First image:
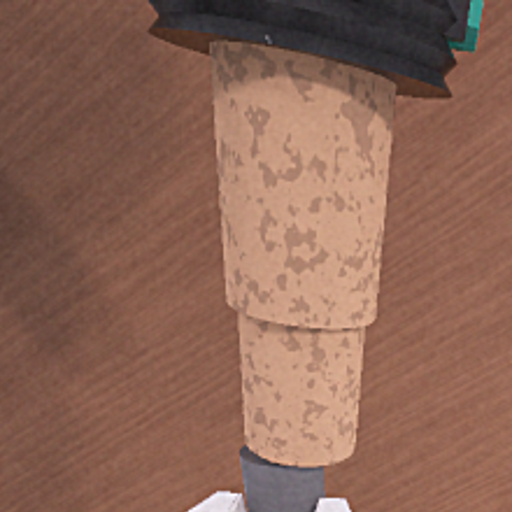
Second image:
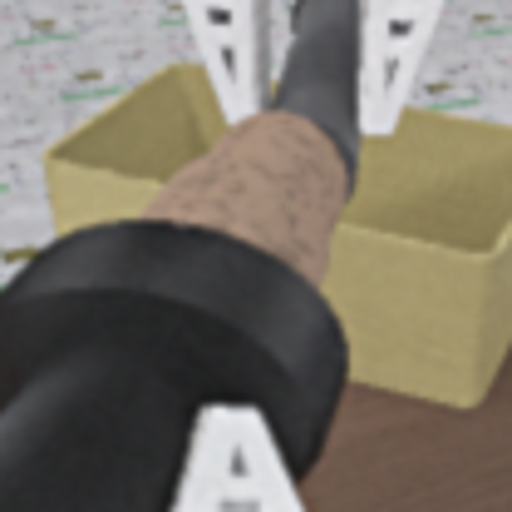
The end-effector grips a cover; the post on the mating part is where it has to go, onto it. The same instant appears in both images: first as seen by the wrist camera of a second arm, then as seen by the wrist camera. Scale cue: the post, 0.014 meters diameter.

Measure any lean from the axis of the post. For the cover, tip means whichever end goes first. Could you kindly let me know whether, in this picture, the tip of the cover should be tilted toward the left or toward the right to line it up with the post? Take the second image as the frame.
The tip should be tilted toward the left.

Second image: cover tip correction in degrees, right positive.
-7

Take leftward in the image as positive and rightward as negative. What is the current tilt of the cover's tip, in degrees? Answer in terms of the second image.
-7°

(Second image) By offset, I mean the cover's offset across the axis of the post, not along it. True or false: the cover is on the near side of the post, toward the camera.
False

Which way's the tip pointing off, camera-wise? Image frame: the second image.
Away from the camera.

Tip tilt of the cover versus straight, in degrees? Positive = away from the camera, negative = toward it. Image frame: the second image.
+2°

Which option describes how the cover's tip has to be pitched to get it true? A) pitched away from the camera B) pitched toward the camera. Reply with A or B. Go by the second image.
B

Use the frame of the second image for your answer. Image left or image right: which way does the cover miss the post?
Image left
